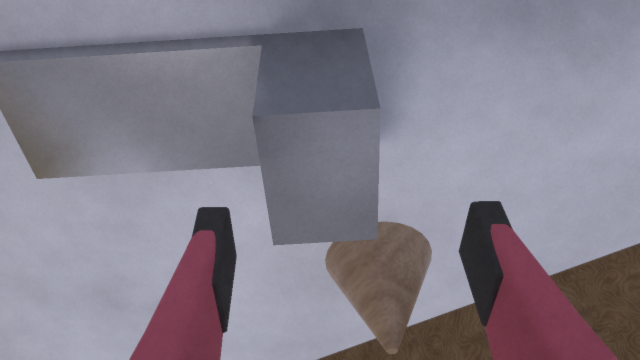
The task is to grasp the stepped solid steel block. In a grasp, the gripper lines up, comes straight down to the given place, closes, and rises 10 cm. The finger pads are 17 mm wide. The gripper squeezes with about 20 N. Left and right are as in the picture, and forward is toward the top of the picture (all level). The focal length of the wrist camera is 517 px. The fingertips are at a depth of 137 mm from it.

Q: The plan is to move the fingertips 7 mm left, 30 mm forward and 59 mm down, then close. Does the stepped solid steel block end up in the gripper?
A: No.

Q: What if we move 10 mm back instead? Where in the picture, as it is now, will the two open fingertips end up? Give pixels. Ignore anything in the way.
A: (237, 258) and (457, 253)

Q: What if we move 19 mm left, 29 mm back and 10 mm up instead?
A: (173, 329) and (387, 323)

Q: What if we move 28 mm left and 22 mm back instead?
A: (144, 287) and (355, 282)

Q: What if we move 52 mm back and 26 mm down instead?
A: (255, 281) and (421, 277)

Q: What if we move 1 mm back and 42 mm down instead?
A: (246, 143) and (432, 139)

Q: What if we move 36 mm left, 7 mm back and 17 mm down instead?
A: (118, 208) and (324, 204)
